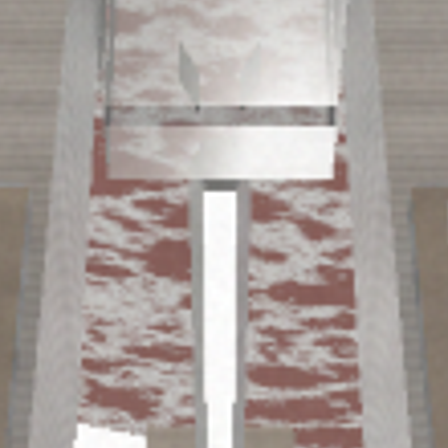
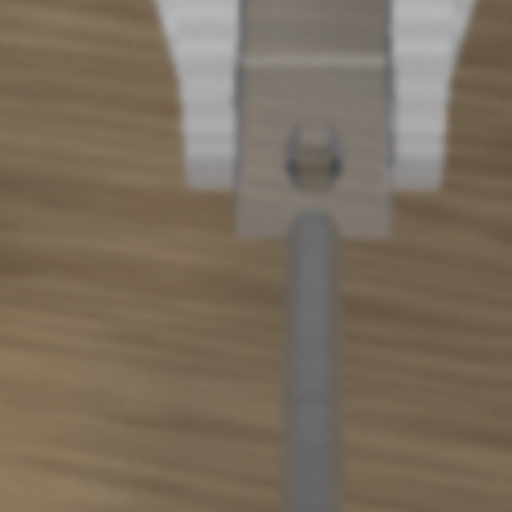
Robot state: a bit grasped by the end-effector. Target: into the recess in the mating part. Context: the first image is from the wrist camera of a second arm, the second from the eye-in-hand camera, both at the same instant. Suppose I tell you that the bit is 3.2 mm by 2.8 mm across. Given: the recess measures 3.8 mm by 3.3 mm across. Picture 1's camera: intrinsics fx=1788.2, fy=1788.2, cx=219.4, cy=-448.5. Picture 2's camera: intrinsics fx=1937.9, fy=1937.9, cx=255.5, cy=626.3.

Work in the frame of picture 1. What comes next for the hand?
It's lined up and straight, so push it straight in.
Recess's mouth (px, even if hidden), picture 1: (219, 82)
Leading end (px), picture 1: (219, 162)
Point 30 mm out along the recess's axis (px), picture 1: (219, 343)
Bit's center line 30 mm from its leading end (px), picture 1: (219, 395)
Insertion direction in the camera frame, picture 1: [0.00, -0.72, -0.69]
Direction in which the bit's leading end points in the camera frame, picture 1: [0.00, -0.72, -0.69]
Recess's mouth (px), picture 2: (313, 169)
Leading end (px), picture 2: (313, 227)
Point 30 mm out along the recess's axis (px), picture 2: (312, 428)
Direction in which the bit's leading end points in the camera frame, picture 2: [0.03, -0.63, 0.77]
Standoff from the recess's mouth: 8 mm
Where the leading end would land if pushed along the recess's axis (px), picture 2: (313, 169)
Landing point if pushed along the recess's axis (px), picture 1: (219, 82)
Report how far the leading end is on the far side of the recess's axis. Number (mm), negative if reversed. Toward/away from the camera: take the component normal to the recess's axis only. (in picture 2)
0
